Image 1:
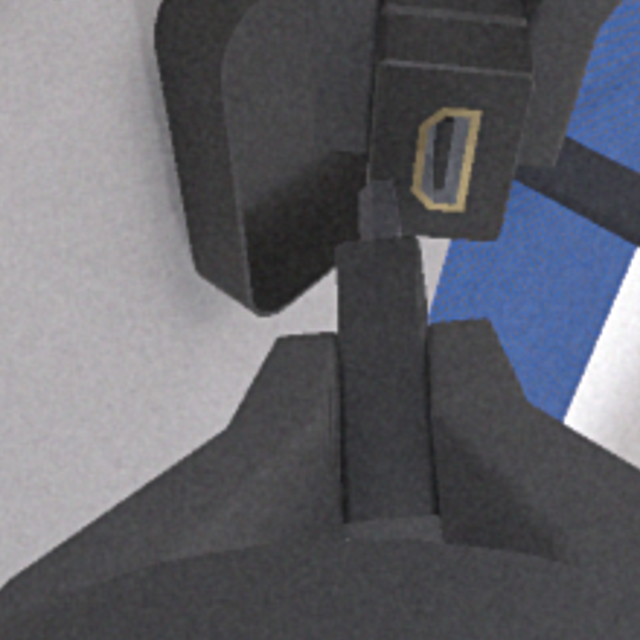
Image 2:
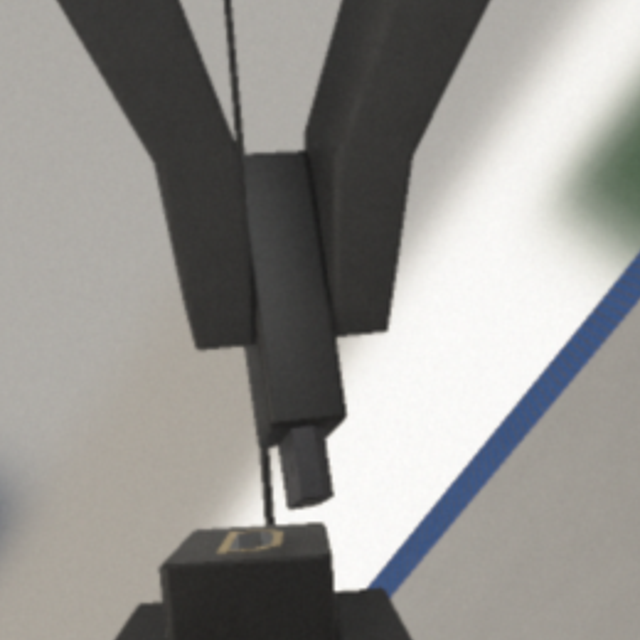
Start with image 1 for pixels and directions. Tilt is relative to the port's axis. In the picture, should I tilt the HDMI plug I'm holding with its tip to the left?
No

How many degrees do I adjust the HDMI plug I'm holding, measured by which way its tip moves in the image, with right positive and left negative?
4°

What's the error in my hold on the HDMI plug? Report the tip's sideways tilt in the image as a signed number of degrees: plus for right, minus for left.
-4°

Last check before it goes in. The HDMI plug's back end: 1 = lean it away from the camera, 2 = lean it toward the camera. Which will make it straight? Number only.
2

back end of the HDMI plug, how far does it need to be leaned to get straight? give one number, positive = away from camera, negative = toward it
-11°

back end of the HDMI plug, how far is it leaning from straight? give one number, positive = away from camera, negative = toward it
+11°

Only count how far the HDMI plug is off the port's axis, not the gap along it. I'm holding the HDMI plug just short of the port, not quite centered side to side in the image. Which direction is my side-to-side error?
Leftward.

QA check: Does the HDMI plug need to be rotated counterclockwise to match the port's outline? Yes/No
No

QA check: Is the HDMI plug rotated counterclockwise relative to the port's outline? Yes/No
Yes

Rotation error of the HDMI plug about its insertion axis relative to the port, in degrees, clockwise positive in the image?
-10

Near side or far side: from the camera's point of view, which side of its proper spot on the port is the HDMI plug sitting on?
Far side

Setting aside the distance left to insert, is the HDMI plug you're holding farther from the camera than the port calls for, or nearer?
Farther
